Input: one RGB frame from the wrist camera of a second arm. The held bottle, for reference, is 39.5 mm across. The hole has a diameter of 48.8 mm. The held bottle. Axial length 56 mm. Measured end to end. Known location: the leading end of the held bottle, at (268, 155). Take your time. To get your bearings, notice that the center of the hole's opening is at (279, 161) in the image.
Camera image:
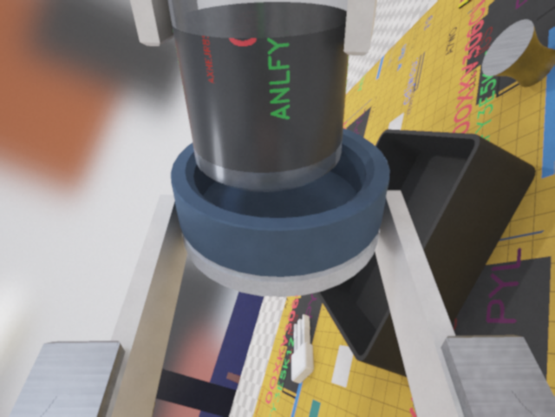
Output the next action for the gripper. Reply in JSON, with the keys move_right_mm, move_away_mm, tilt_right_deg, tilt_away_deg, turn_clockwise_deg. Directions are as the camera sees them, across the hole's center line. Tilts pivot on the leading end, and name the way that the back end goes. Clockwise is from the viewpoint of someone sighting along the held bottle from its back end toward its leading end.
{"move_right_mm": 3.1, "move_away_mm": 1.3, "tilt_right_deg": 1, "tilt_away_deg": 0, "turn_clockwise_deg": 0}
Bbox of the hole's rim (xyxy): [192, 125, 366, 212]
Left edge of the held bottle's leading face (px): (204, 157)
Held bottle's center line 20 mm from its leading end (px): (265, 83)
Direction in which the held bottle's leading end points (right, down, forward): [0.03, 0.80, 0.60]
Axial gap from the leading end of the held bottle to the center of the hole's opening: 2.5 mm
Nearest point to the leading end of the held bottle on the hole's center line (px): (279, 153)
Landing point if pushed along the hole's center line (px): (268, 163)
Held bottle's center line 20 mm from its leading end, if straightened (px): (265, 83)
